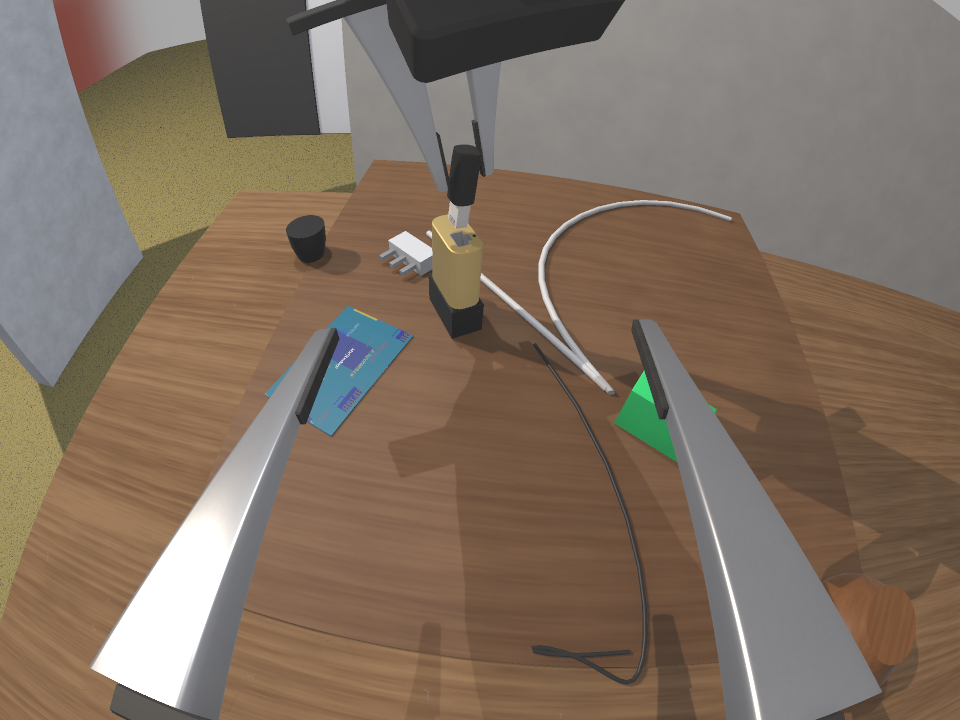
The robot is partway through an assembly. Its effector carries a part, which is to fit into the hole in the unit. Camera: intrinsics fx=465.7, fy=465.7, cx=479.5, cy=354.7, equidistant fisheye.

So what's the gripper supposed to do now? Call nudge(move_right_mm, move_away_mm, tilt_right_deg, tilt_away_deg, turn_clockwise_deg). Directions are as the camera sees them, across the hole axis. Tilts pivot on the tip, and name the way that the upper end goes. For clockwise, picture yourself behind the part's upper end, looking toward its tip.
nudge(1.9, -4.3, -5, -3, 0)
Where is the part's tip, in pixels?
(457, 222)
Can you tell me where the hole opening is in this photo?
(460, 239)
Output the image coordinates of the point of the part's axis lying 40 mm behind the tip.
(466, 157)
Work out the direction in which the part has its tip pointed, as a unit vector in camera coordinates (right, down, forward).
[-0.14, 0.66, 0.74]
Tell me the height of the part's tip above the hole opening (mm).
8 mm
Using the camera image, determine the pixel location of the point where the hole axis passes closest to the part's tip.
(460, 227)
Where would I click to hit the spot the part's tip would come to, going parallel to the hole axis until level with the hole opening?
(456, 234)
